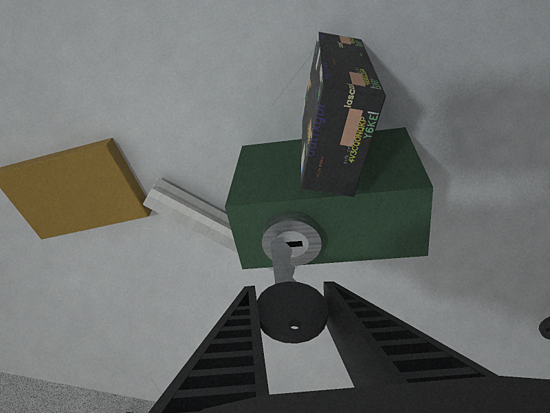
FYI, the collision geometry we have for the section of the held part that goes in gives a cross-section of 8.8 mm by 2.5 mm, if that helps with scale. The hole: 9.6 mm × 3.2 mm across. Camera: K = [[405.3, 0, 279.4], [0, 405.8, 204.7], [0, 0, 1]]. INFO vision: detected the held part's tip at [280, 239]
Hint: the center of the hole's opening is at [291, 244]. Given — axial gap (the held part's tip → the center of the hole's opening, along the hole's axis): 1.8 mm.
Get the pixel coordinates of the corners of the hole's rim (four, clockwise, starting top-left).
[280, 242], [302, 240], [302, 246], [281, 247]
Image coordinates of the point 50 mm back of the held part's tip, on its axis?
[295, 334]
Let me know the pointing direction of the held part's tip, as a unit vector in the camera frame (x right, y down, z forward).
[-0.10, -0.55, 0.83]
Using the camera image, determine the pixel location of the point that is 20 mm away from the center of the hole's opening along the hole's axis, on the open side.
[289, 277]
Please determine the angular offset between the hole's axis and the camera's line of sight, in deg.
41°
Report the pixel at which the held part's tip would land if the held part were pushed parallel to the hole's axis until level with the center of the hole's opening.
[280, 237]
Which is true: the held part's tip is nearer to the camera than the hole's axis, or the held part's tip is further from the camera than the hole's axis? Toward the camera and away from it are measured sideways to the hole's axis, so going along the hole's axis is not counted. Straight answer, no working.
Nearer
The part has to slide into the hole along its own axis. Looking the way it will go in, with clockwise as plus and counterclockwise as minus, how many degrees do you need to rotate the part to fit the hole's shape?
-10°
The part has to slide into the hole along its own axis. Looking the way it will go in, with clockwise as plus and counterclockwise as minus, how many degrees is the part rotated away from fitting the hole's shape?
+10°
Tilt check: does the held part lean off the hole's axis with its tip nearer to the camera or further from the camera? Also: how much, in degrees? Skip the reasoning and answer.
Further, 3°
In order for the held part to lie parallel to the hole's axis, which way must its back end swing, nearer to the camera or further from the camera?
Further
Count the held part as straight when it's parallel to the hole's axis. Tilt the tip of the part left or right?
Right
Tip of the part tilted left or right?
Left
